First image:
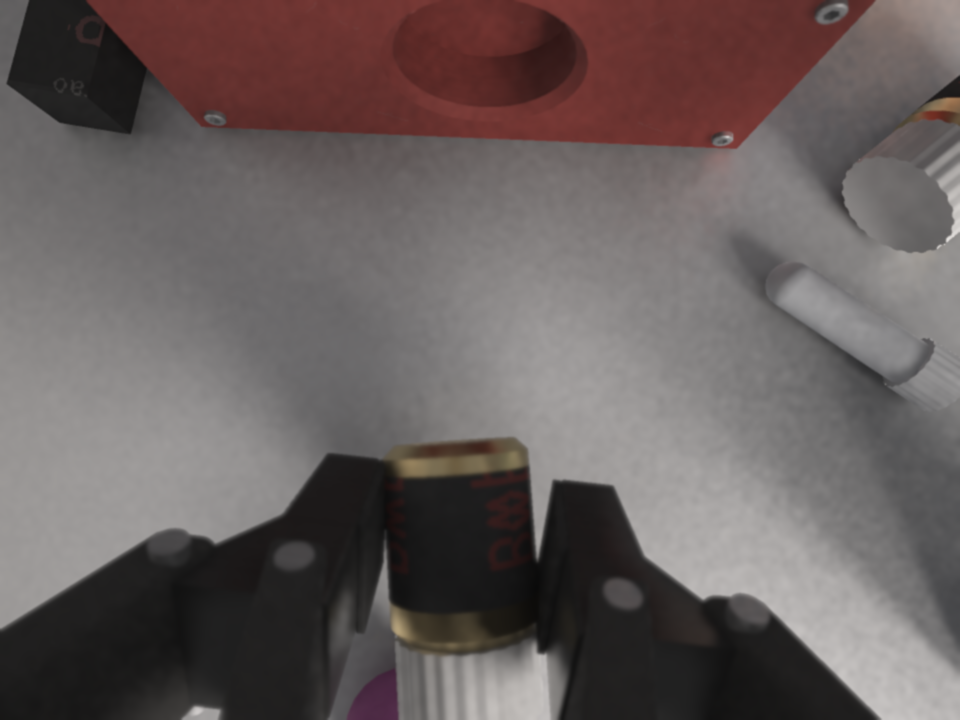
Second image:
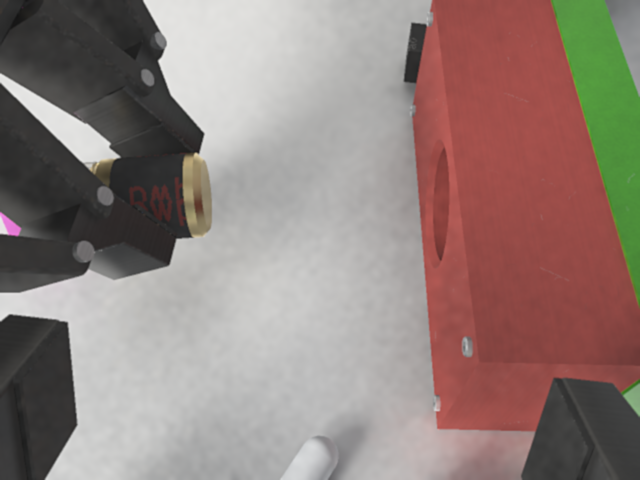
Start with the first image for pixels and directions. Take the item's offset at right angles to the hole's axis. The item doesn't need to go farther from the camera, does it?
No, it doesn't.

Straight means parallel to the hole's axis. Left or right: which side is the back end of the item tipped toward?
Right

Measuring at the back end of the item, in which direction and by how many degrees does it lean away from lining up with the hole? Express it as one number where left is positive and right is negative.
-6.2°

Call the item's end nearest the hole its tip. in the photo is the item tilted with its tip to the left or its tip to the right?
left

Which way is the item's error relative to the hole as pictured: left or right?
Left
